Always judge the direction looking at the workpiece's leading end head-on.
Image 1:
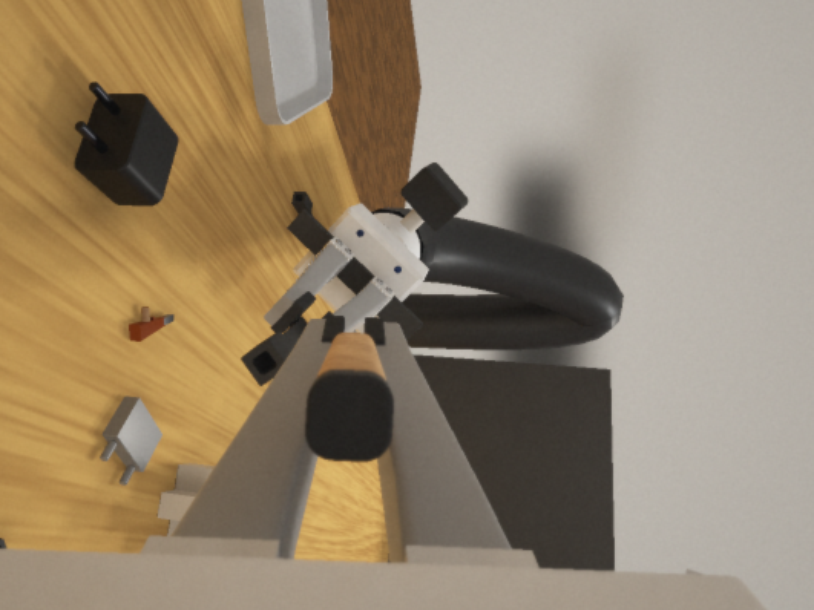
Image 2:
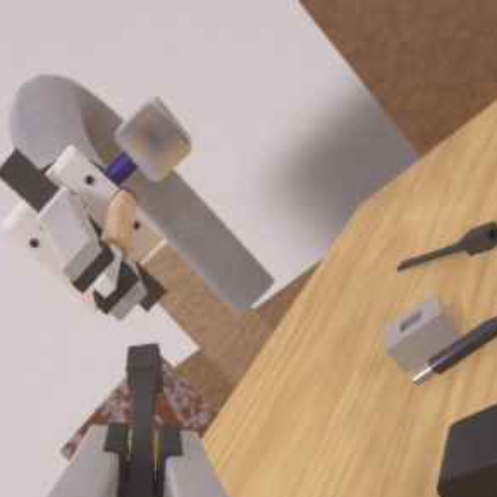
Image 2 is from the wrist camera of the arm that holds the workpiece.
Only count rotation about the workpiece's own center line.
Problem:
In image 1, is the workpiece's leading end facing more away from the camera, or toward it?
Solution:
toward
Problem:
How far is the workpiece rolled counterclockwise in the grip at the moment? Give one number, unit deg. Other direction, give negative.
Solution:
-12
